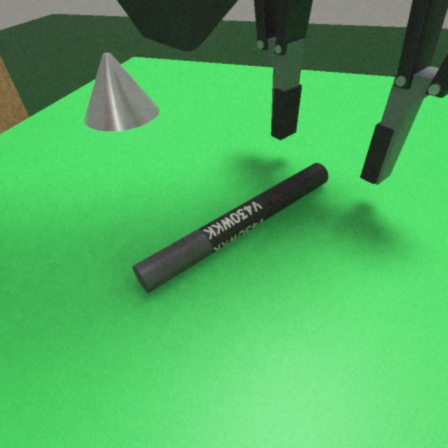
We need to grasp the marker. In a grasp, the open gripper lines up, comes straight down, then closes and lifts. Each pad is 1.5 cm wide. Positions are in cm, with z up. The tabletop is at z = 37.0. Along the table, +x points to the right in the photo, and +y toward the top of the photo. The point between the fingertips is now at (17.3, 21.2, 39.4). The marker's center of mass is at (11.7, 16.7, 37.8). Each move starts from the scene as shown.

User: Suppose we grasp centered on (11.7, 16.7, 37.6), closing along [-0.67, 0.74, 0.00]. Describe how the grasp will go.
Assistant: It's held firmly, and lifts cleanly.

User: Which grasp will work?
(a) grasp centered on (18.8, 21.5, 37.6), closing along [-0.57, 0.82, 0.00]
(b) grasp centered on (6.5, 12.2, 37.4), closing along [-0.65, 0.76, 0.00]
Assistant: (b)

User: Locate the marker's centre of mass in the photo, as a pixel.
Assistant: (243, 218)

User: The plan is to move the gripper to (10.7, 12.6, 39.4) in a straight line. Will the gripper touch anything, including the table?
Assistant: No.

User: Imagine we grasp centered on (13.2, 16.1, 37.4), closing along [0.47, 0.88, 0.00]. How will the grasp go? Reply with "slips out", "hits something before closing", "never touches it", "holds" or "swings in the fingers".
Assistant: hits something before closing

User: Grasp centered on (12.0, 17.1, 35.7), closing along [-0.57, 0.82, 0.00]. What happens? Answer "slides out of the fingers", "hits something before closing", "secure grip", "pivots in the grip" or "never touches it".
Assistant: hits something before closing

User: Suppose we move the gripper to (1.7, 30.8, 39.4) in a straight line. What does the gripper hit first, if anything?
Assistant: The steel cone

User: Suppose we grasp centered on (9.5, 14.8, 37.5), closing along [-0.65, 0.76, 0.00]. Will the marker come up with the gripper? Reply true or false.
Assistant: true

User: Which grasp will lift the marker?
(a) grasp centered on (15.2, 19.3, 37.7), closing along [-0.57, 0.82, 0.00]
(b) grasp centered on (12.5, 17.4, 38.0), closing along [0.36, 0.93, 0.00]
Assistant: (a)

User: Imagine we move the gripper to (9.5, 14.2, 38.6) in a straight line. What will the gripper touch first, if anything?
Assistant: Nothing
